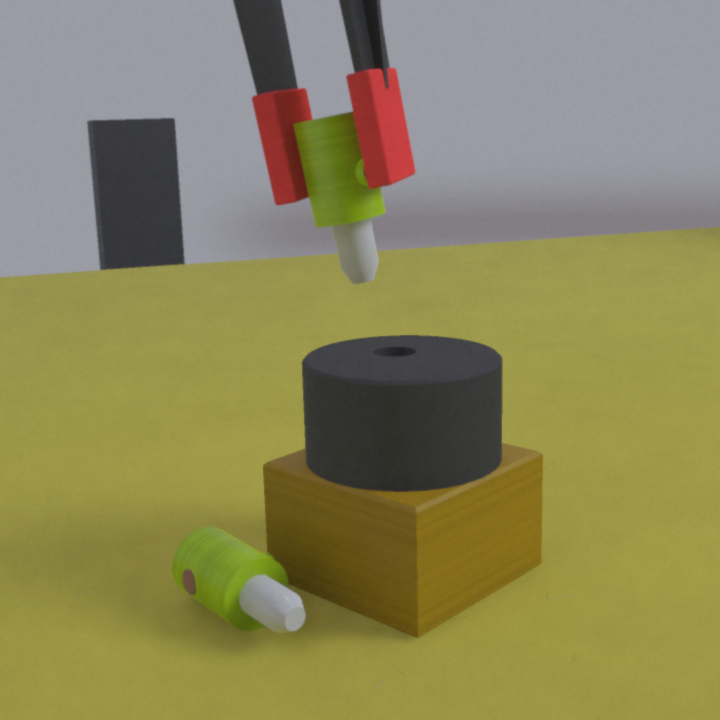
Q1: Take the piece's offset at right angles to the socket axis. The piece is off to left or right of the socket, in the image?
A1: Left
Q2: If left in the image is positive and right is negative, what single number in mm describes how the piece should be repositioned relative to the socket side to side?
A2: -8 mm
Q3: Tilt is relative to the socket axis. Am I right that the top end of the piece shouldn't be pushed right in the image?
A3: No
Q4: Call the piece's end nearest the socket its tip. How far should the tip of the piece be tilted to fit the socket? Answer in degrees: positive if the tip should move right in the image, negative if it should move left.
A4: -10°
